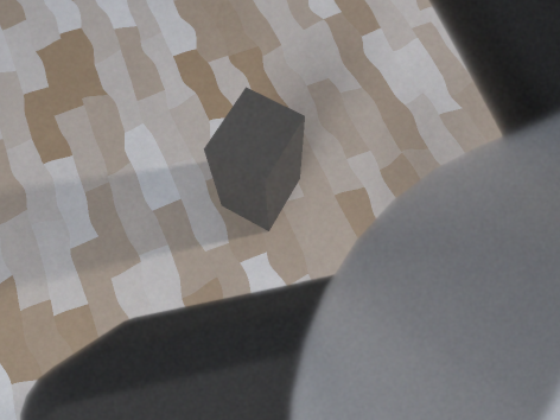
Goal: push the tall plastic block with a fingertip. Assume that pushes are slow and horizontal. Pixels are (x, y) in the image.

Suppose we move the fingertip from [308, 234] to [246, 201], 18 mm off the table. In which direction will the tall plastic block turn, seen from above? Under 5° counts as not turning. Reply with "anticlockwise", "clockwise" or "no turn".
clockwise
